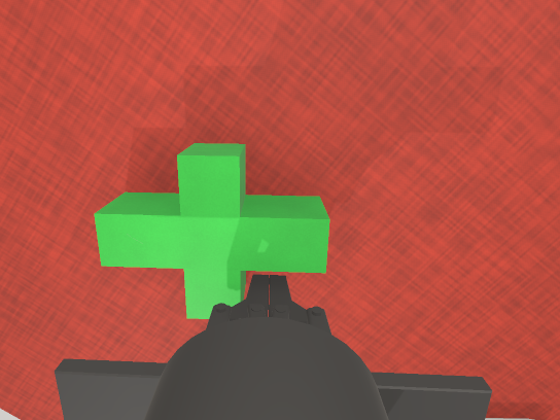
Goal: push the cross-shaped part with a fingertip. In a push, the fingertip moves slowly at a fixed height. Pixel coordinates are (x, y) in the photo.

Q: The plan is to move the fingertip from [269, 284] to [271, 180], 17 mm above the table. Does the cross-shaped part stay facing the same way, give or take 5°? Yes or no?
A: No
